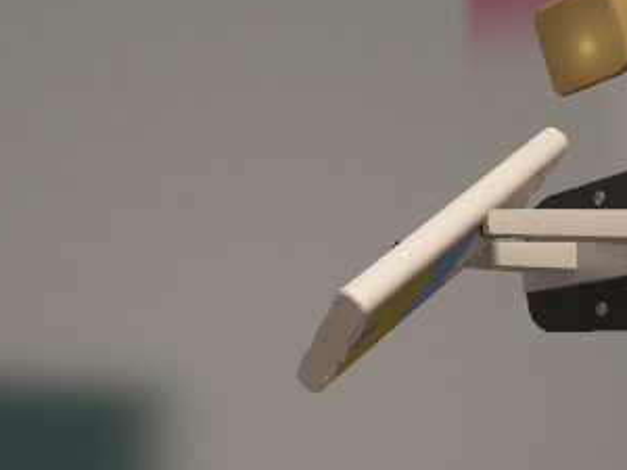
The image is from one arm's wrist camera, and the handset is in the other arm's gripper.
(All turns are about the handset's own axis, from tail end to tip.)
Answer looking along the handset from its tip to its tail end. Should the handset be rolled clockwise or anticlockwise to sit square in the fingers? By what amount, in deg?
27.0° clockwise
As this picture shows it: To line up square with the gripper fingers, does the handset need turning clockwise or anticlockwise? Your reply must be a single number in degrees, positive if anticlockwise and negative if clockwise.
-27.0
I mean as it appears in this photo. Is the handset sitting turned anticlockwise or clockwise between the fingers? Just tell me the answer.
Anticlockwise
